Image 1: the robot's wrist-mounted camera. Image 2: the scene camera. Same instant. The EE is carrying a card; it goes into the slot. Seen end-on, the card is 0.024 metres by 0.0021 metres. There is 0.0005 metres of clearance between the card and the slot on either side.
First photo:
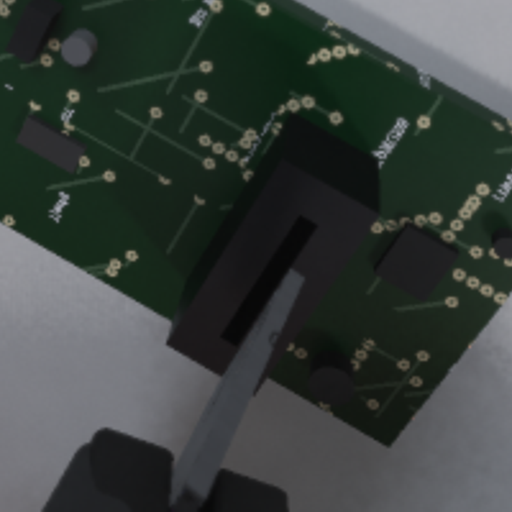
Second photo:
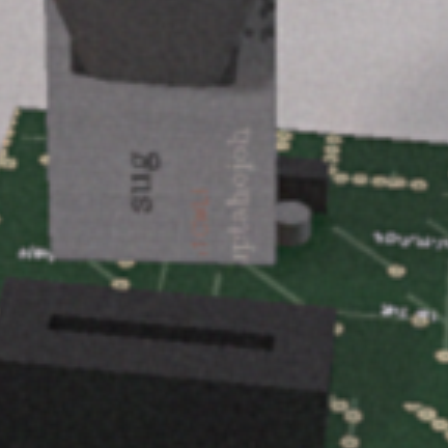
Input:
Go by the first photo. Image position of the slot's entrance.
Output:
(267,283)
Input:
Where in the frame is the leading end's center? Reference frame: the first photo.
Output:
(258,335)
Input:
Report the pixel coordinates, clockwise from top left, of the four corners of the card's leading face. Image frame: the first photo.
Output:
(290,267), (305,277), (227,398), (214,388)
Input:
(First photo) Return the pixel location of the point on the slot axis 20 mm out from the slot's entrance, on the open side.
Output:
(246,400)
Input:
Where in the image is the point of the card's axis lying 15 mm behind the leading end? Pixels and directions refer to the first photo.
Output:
(214,425)
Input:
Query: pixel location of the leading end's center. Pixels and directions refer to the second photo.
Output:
(163,258)
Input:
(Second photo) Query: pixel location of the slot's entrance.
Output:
(161,332)
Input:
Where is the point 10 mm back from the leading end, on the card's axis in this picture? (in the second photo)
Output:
(162,171)
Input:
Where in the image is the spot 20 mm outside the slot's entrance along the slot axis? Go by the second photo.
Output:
(165,179)
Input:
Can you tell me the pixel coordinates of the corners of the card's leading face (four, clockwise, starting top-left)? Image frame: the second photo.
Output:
(53,252), (275,257), (274,265), (51,259)
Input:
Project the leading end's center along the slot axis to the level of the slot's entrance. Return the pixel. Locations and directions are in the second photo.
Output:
(160,332)
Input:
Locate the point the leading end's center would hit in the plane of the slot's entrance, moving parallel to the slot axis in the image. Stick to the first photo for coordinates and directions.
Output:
(267,283)
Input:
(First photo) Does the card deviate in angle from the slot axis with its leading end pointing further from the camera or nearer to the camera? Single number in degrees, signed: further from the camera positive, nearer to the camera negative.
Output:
1
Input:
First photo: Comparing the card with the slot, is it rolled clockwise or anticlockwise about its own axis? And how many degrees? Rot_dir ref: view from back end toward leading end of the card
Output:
anticlockwise, 2°
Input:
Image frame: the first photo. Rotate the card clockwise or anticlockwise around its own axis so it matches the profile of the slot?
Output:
clockwise
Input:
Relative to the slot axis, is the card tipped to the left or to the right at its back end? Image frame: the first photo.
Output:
left
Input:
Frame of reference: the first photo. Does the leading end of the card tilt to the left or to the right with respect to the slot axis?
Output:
right
